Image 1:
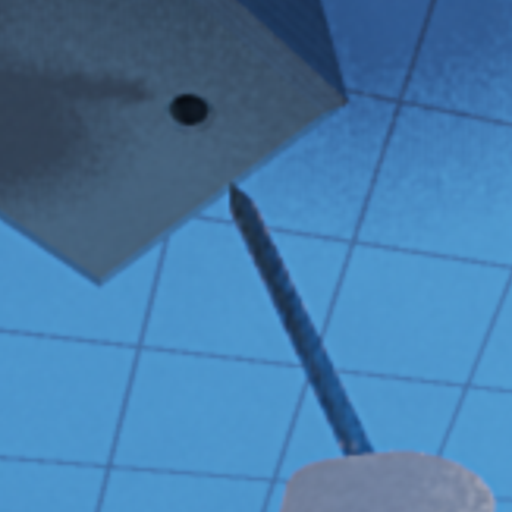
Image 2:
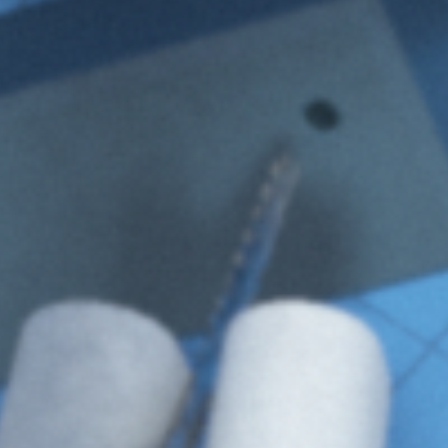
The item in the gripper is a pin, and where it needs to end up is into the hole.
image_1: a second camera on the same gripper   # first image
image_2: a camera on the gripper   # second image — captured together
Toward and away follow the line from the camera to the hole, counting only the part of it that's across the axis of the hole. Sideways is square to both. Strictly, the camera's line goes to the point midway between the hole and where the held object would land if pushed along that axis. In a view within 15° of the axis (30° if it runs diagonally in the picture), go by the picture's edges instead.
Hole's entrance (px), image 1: (189, 113)
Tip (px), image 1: (230, 183)
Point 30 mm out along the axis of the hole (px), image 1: (231, 335)
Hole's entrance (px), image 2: (320, 119)
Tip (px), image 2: (291, 155)
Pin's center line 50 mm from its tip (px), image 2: (191, 414)
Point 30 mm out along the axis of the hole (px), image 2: (257, 284)
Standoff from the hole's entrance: 11.9 mm
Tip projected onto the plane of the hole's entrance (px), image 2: (314, 95)
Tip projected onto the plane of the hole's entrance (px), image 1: (214, 101)

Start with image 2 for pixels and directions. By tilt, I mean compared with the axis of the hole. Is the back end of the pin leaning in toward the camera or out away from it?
toward

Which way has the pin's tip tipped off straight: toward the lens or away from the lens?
Away from the lens, by 9°.

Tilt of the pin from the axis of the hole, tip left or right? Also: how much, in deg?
0°

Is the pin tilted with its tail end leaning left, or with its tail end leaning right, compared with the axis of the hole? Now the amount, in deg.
0°

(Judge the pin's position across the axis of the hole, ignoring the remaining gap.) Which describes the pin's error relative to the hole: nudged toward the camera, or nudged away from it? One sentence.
It's nudged toward the camera.

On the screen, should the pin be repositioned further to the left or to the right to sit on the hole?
It should be repositioned further to the right.

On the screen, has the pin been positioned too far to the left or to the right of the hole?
It has been positioned too far to the left.
